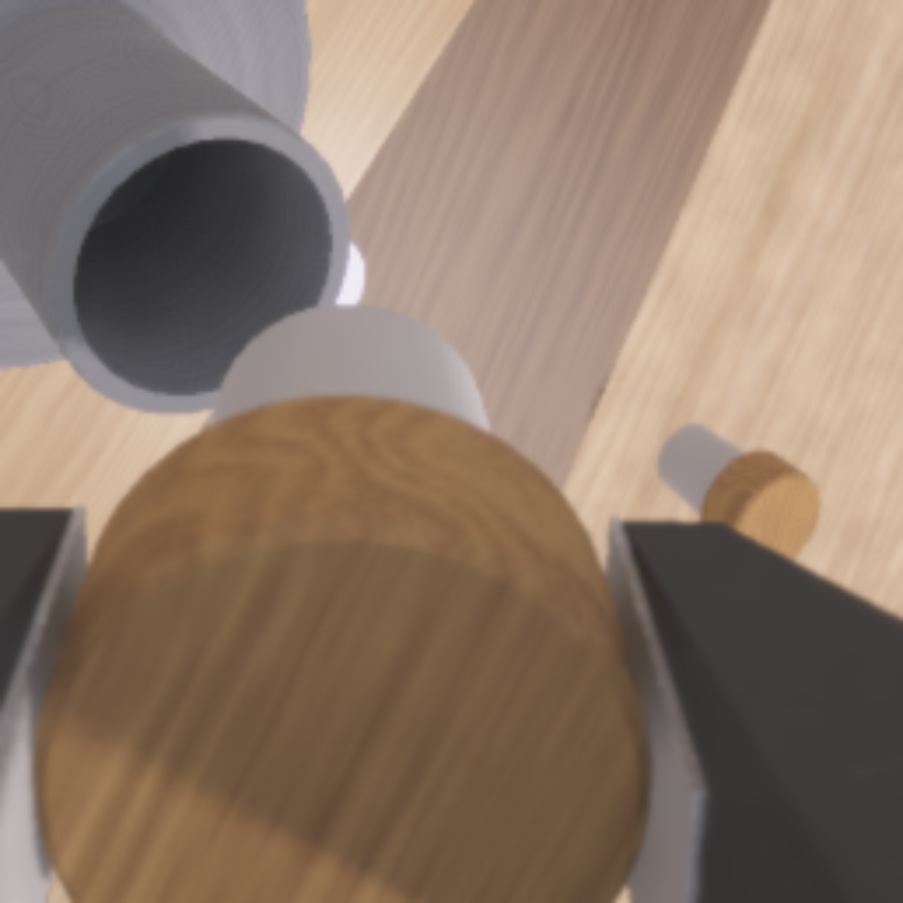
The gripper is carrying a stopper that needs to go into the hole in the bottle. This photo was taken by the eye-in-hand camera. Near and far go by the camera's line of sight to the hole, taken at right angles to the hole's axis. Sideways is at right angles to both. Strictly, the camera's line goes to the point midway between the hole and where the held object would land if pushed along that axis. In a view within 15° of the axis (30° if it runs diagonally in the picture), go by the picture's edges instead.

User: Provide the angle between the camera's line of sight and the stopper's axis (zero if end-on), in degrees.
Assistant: 28°
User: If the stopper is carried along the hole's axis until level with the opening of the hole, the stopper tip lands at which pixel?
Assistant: (258, 332)
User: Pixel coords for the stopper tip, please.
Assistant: (349, 428)
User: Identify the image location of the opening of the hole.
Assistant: (208, 269)
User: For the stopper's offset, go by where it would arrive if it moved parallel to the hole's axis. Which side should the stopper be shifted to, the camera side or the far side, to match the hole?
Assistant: The camera side, 9 mm.
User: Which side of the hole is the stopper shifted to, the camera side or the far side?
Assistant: The far side, 9 mm.
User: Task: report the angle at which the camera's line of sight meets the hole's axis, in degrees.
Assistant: 32°
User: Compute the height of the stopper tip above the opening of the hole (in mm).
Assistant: 19 mm
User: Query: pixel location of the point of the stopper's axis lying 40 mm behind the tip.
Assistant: (342, 756)
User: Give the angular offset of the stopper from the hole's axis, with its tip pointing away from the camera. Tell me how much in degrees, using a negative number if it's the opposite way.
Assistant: 20
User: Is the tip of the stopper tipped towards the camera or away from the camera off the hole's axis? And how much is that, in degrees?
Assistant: away, 20°
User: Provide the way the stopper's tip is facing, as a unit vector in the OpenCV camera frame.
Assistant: [0.01, -0.26, 0.97]
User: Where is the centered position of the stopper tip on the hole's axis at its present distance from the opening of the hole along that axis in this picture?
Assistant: (295, 360)
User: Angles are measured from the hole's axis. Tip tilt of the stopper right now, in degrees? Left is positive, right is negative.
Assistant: -19°
